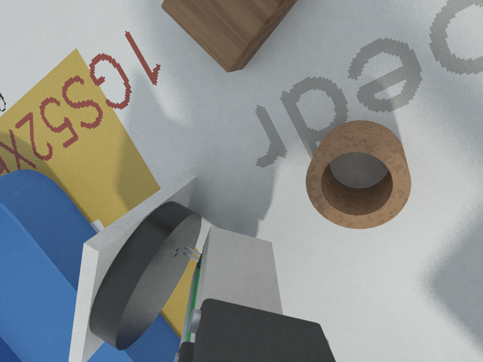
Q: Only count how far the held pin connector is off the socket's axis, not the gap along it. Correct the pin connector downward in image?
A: Yes
